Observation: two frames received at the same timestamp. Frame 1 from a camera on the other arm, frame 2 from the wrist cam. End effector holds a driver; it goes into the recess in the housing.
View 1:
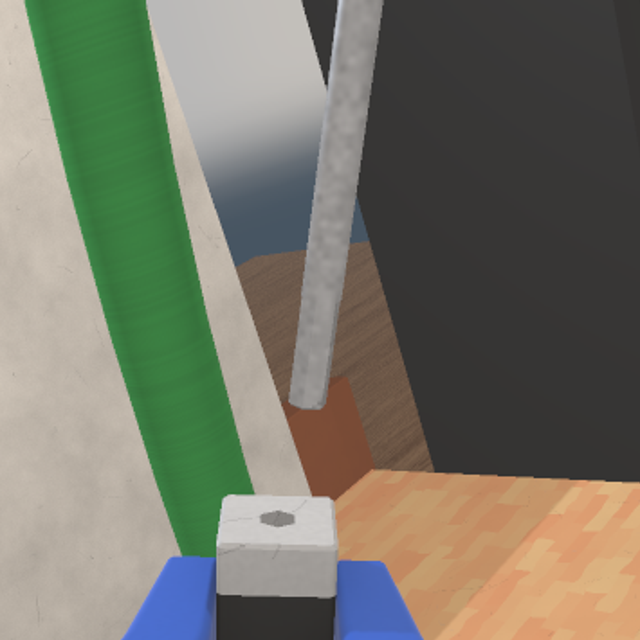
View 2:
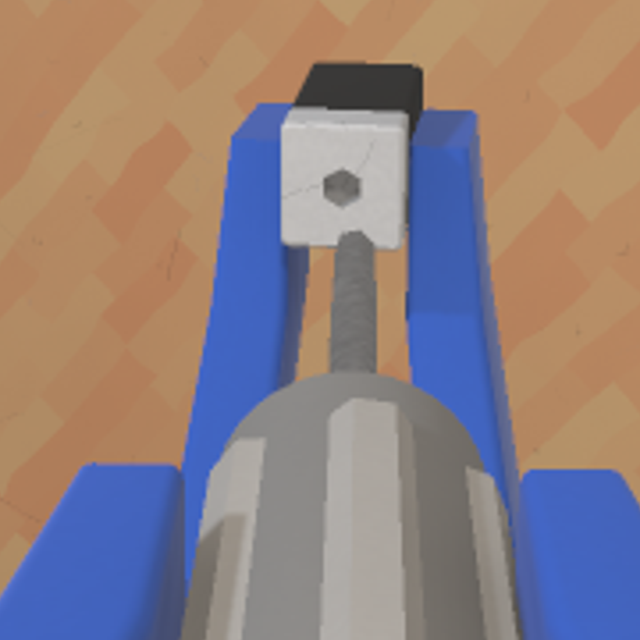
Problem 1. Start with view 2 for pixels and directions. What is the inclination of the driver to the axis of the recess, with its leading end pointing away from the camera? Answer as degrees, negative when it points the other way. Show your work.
Leading end at [354, 247]
50 mm back along its center line: [351, 472]
If it were straight, that would be at [277, 495]
The difference has a component of 43.0 px closer to the camera
At about 14.15 px/mm, that's 43.0 / 14.15 = 3.0 mm
Its tail end leans asin(3.0 / 50) = 3° that way, so its leading end points farther from the camera
=> 3

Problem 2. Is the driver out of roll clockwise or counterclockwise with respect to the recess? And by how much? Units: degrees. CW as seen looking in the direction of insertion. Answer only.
Clockwise, 15°

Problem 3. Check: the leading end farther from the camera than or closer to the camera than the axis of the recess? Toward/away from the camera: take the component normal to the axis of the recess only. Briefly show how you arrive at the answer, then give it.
View 2: leading end at [354, 247], recess at [342, 188]
View 1: leading end at [306, 405], recess at [277, 518]
Let g be the gap along the axis, d the offset away from view 2's camera, and s the offset to the right in view 2
s ≈ 2.7 mm
In view 2 it looks 4.4 mm out along the axis: 0.31 g + 0.95 d - 0.02 s = 4.4
In view 1 it looks 10.4 mm out along the axis: 0.91 g - 0.41 d - 0.12 s = 10.4
Solving: g = 12.1 mm, d = 0.7 mm
=> Farther

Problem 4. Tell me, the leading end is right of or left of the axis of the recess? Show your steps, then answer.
Leading end at [354, 247], recess at [342, 188]
Gap along the axis ≈ 12.2 mm
Pushed straight in, it lands at [368, 205]
Its miss has a component of 29.9 px right
Scale that way ≈ 10.96 px/mm
Offset = 29.9 / 10.96 = 2.7 mm
=> Right
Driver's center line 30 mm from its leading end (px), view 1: [353, 54]
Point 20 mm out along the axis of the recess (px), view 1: [282, 317]
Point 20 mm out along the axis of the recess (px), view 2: [316, 258]
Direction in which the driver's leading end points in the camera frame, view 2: [-0.02, -0.34, 0.94]
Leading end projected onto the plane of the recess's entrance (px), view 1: [302, 526]

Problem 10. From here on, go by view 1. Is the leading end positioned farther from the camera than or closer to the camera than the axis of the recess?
Closer

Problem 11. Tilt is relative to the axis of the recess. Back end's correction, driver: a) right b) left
b

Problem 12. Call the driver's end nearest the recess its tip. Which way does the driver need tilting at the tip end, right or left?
Right

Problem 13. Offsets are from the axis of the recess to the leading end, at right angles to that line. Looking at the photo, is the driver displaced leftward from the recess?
No

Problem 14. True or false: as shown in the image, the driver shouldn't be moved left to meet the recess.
False
